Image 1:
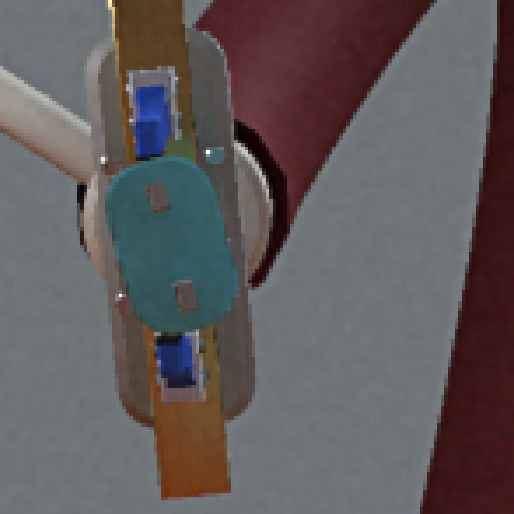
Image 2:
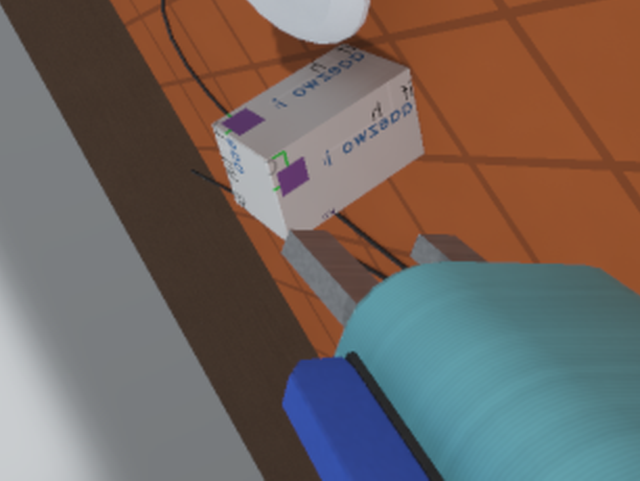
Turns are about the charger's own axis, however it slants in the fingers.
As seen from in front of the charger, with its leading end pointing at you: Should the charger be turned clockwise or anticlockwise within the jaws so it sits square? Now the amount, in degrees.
clockwise, 10°

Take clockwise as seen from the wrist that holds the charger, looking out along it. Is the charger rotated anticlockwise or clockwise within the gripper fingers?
clockwise

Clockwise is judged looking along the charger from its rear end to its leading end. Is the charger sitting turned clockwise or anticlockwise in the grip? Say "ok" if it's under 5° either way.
clockwise
